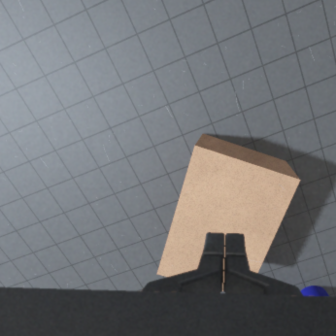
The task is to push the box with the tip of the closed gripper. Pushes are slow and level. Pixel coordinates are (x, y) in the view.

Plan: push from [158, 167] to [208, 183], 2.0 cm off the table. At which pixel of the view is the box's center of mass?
[224, 214]

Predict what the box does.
It slides, and turns clockwise by about 25° (seen from above).
